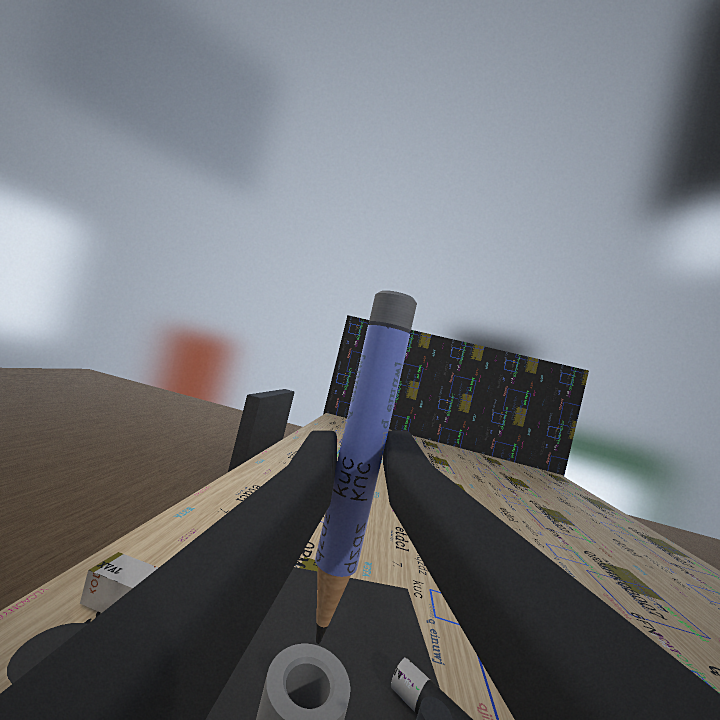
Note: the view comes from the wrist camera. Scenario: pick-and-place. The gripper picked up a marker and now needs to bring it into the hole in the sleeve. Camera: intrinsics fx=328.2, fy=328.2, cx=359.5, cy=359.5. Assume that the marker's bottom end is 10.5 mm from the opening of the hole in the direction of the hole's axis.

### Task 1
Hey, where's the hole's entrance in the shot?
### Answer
[309, 680]
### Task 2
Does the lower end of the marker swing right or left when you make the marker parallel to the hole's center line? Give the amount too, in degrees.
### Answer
1° left
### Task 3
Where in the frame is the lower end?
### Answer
[318, 641]
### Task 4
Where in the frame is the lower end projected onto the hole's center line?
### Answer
[318, 642]
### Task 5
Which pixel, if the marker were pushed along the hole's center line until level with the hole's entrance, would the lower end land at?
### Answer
[308, 680]
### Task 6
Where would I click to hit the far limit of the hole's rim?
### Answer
[314, 661]
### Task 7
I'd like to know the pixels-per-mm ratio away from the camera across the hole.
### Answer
3.6
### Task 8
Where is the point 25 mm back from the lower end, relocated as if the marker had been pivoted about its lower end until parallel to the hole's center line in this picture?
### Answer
[340, 550]
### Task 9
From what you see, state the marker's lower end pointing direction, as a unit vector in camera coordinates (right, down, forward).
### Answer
[-0.22, 0.97, -0.01]
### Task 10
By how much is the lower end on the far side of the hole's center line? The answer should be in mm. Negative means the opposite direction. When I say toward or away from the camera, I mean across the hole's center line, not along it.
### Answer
0.1
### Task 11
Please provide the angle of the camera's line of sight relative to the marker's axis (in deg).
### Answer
50
